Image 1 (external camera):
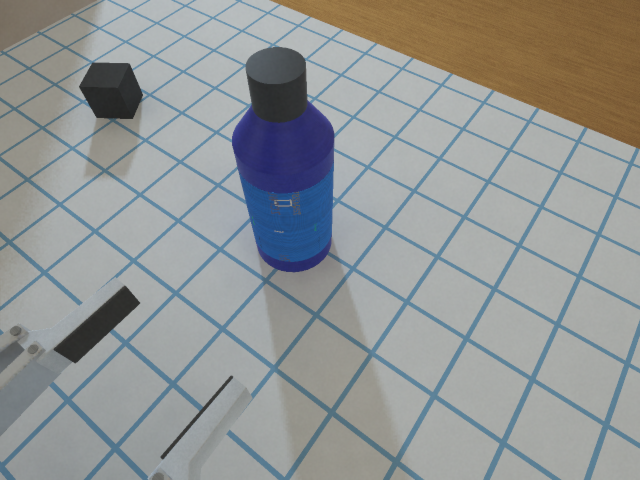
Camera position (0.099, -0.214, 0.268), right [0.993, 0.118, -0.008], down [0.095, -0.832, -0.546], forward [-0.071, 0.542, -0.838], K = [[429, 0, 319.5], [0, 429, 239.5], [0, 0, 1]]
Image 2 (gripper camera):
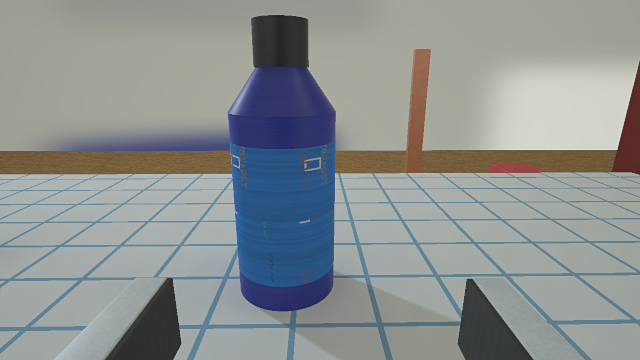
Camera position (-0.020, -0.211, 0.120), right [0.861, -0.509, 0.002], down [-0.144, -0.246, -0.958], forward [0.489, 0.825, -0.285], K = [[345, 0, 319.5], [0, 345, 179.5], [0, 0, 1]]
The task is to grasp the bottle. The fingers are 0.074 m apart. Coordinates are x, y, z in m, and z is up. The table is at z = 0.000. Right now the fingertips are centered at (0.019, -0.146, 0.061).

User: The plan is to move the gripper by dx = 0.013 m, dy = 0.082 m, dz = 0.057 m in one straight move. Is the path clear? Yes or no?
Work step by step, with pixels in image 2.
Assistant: Path of the gripper's tip: (319, 311) to (248, 80)
Height above the table: 0.061 m to 0.119 m
Nothing is in the way.
Answer: Yes

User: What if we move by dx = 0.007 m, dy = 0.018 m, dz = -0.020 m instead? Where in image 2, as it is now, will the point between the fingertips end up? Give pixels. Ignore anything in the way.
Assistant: (309, 324)

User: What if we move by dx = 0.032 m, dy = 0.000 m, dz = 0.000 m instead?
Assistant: (409, 277)
